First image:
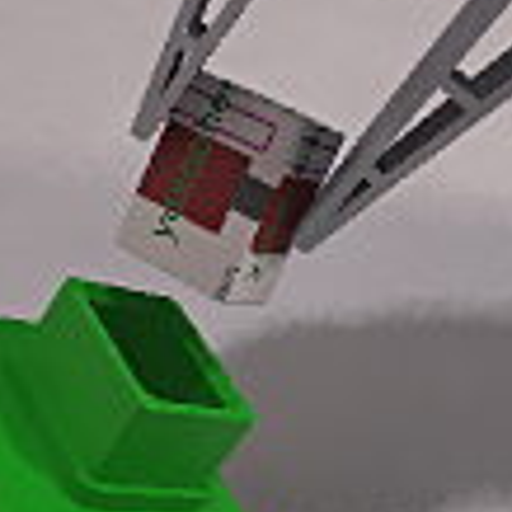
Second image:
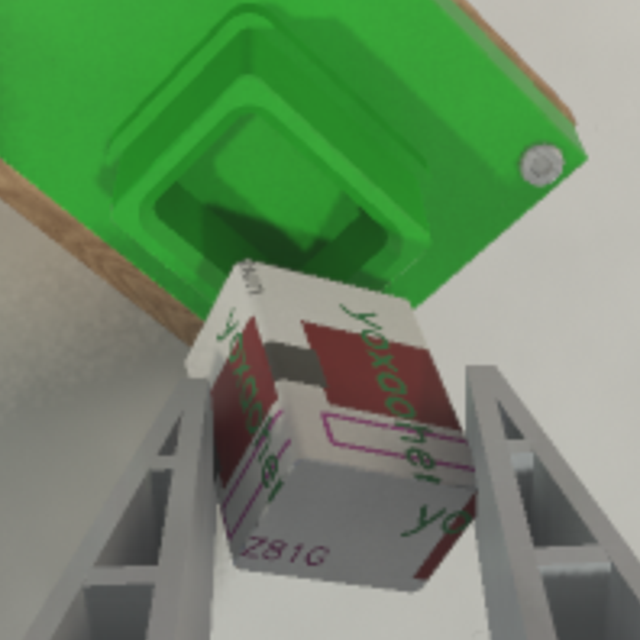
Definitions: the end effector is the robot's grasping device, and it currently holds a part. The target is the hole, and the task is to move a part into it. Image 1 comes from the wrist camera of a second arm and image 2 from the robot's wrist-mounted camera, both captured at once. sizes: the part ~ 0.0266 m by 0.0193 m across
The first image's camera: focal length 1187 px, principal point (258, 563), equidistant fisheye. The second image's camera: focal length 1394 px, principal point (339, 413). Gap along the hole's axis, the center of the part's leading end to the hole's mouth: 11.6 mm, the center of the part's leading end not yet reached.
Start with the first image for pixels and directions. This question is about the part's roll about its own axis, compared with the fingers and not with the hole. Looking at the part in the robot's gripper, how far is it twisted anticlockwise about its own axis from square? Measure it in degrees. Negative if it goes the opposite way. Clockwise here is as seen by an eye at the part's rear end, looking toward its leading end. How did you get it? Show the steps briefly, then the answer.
Across its leading end, its midline runs from (137, 244) to (247, 304)
Square in the fingers, that would run from (126, 246) to (254, 301)
So it's rolled about 29° clockwise
So: -29
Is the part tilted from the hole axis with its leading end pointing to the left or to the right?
Right
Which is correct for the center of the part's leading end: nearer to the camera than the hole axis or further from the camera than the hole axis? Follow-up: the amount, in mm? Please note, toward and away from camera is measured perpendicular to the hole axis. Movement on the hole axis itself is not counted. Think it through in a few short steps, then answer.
The first image: leading end at (190, 273), hole at (161, 347)
The second image: leading end at (298, 333), hole at (272, 230)
Let g be the gap along the axis, d the offset away from the first image's camera, and s the offset to the right in the first image
s ≈ -3.6 mm
In the first image it looks 14.6 mm out along the axis: 0.9 g + 0.43 d = 14.6
In the second image it looks 13.9 mm out along the axis: 0.45 g + 0.89 d - 0.02 s = 13.9
Solving: g = 11.6 mm, d = 9.7 mm
So: Further, 9.7 mm
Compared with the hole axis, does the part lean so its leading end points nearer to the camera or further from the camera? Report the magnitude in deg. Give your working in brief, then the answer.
If it were straight, the part would be seen about 68° from end-on
It's seen about 79° from end-on
Its rear end leans 79 - 68 = 11° further from the camera, so its leading end points nearer to the camera
So: Nearer, 11°
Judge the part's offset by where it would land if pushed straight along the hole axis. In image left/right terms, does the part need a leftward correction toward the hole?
No
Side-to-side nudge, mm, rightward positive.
3.6 mm
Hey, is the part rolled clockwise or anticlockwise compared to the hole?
Anticlockwise
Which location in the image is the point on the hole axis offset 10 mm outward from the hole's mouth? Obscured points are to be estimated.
(190, 307)
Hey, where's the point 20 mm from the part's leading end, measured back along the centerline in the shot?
(233, 178)
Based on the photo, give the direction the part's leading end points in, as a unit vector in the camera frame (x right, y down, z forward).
[-0.41, 0.83, 0.38]
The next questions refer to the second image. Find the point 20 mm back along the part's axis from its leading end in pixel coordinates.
(331, 436)
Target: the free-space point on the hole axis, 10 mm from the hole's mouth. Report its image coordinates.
(272, 263)
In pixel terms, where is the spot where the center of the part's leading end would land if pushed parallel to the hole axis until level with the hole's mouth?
(296, 291)
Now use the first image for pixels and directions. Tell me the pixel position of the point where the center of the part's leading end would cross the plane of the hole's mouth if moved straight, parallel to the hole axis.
(158, 319)
